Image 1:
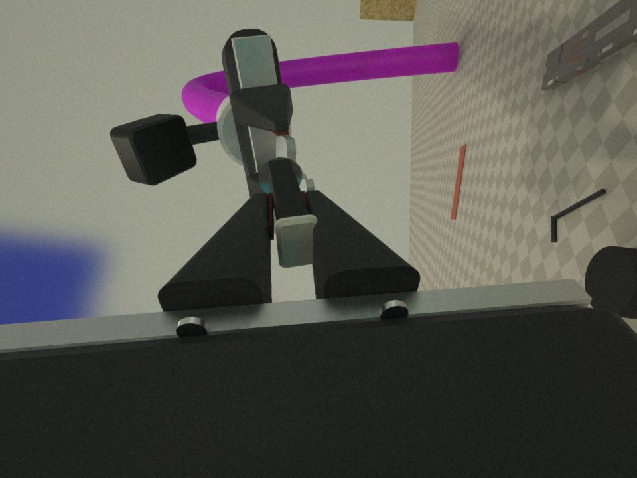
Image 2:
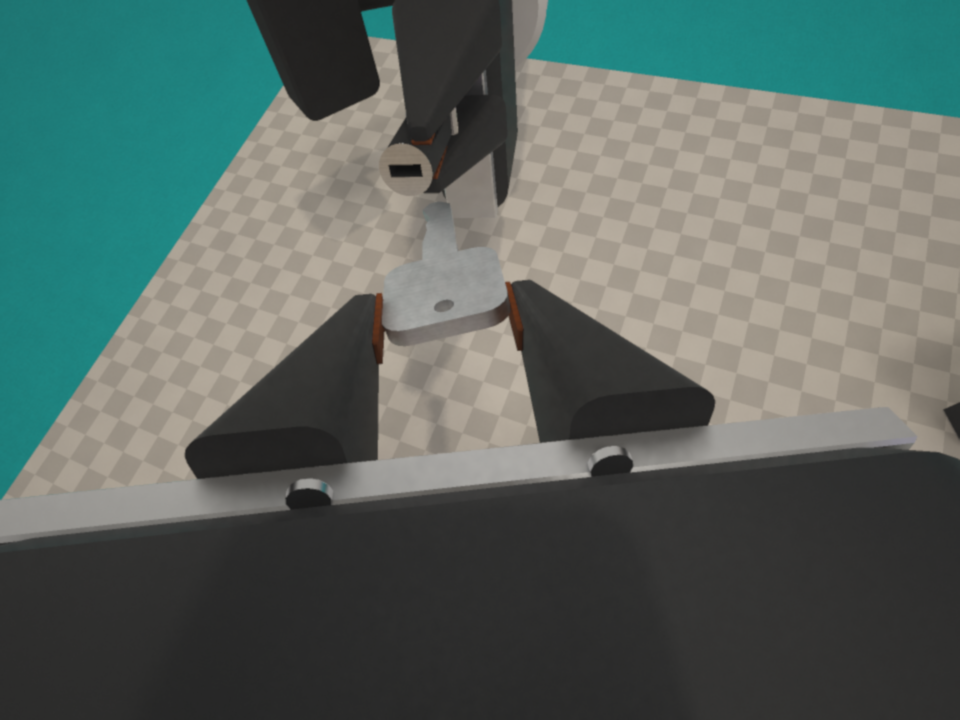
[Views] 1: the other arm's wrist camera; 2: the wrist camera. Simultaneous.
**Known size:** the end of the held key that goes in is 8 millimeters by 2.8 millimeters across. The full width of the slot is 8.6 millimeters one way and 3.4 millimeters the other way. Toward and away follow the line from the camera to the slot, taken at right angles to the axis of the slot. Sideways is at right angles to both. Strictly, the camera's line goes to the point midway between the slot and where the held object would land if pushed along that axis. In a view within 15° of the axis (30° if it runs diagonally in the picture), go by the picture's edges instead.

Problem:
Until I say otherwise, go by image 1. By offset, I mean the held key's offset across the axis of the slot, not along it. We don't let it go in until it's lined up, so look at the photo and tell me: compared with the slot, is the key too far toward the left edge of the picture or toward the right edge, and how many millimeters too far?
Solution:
Toward the right edge, 8 mm

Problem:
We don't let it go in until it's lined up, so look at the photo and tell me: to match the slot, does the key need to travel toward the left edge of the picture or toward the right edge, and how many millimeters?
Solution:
Toward the left edge, 8 mm

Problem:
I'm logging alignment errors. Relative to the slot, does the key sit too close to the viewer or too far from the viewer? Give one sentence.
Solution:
It sits too far from the viewer.

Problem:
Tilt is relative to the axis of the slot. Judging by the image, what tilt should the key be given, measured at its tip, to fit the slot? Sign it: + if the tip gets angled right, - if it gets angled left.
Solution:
-8.0°

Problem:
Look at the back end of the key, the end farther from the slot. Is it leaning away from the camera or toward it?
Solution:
Away

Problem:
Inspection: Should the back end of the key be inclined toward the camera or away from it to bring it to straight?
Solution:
The back end should be inclined 13.1° toward the camera.
